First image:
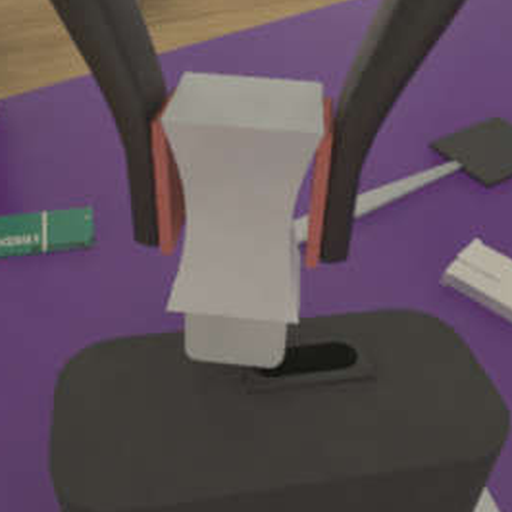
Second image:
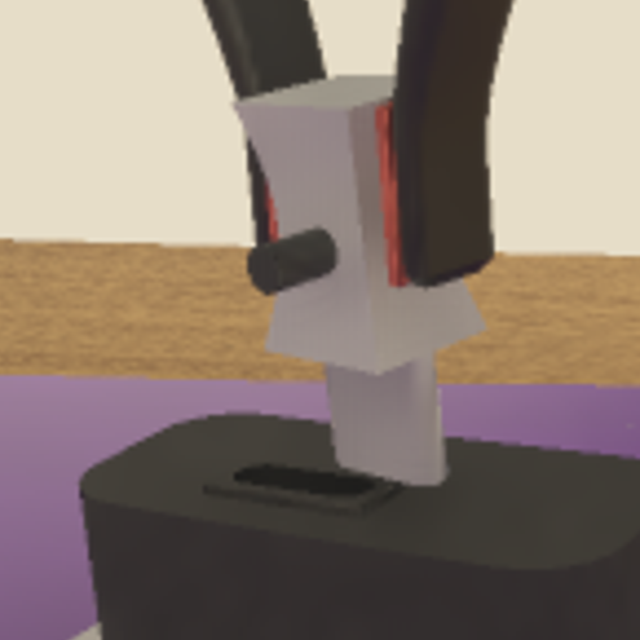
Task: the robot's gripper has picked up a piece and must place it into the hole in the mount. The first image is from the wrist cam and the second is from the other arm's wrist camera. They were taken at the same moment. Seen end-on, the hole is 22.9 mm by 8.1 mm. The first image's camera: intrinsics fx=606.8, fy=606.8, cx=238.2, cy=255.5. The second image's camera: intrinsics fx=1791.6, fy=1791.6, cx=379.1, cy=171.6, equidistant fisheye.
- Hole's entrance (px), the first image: (304, 359)
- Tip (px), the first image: (233, 355)
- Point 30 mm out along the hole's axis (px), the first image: (318, 243)
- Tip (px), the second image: (391, 470)
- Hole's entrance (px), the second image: (302, 480)
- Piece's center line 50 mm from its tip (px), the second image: (348, 119)
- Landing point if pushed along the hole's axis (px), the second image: (393, 493)
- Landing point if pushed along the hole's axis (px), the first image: (233, 367)
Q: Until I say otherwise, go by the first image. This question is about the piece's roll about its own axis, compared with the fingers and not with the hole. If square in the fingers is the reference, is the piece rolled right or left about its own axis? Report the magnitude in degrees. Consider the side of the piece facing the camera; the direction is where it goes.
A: Right, 2.1 deg
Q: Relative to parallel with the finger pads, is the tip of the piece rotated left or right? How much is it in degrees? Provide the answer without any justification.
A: Left, 1.4 deg
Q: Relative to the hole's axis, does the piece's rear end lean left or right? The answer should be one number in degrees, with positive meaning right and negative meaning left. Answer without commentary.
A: +1.4
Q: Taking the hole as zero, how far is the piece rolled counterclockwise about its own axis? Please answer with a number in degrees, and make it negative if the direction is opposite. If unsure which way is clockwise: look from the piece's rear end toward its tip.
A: -15.4
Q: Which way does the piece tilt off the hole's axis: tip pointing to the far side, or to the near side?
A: Near side
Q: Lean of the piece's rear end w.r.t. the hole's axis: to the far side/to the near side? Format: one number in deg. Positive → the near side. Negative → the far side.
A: -1.5
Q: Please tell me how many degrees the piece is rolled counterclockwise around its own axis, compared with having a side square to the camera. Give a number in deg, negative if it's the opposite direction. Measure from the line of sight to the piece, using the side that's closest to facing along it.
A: -3.6
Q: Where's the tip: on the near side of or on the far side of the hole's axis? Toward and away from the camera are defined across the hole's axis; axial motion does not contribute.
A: Near side
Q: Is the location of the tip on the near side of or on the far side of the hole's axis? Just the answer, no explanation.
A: Near side
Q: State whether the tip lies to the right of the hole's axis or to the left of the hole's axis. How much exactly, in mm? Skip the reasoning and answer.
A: Left, 14.8 mm
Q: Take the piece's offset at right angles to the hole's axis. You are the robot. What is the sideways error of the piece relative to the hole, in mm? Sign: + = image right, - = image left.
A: -14.8 mm
